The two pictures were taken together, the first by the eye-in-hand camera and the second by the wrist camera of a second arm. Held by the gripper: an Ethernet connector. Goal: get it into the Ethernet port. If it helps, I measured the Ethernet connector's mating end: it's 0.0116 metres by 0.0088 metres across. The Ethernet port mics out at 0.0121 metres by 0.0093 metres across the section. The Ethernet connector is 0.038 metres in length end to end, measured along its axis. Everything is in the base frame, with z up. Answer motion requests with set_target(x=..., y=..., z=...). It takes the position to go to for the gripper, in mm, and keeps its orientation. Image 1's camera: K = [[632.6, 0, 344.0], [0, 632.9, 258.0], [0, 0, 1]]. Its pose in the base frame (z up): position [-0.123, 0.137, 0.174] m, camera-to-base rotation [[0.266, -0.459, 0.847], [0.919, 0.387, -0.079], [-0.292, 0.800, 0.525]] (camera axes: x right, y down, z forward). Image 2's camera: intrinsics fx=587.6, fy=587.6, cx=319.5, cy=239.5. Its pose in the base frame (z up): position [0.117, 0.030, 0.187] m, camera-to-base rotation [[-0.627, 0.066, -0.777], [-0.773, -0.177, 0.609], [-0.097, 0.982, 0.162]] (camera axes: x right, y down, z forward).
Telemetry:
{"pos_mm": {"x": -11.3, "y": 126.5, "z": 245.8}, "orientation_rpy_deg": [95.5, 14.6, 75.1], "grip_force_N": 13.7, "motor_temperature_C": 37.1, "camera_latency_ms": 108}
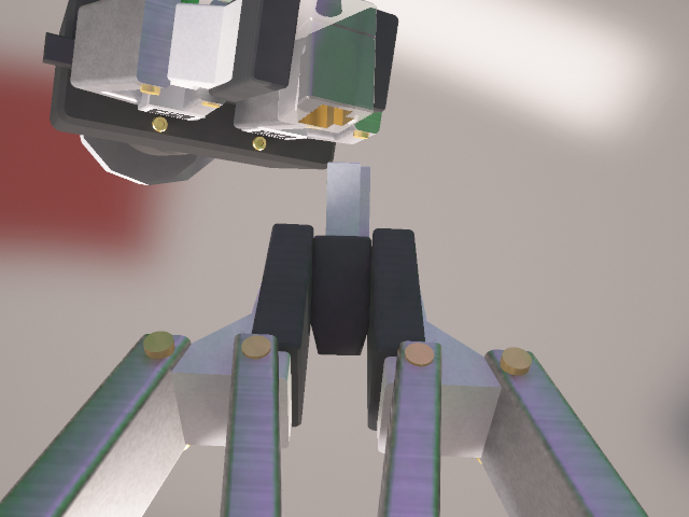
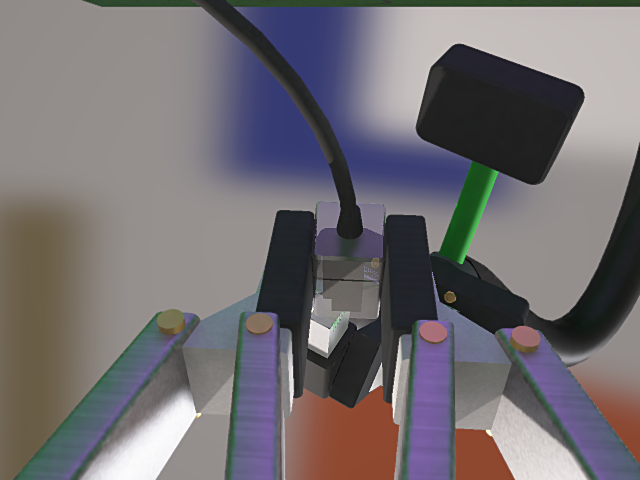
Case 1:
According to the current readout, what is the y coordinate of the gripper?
126.5
